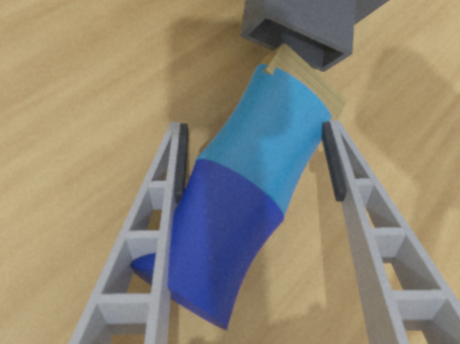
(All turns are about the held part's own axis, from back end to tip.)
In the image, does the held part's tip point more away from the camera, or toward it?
away
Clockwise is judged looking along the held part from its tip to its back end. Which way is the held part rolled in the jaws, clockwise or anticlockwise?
anticlockwise
